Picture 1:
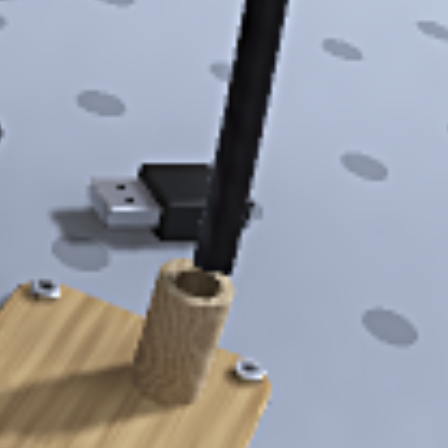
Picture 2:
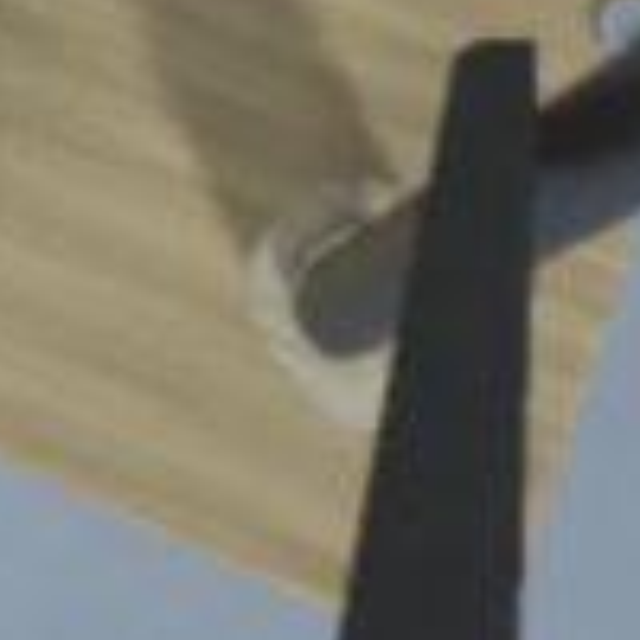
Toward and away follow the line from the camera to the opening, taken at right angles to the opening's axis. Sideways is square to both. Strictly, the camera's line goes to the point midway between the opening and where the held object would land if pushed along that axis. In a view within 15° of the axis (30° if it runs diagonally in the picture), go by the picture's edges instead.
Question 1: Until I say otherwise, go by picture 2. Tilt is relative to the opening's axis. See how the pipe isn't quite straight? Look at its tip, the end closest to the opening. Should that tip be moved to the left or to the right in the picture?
Right
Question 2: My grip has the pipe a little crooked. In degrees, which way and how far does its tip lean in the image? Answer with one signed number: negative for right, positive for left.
20.6°
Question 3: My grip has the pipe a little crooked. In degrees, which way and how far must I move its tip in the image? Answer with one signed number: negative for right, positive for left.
-20.6°
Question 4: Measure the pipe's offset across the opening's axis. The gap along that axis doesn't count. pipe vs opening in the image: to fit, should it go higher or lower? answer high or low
high
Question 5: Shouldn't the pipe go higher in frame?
Yes
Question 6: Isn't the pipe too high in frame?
No
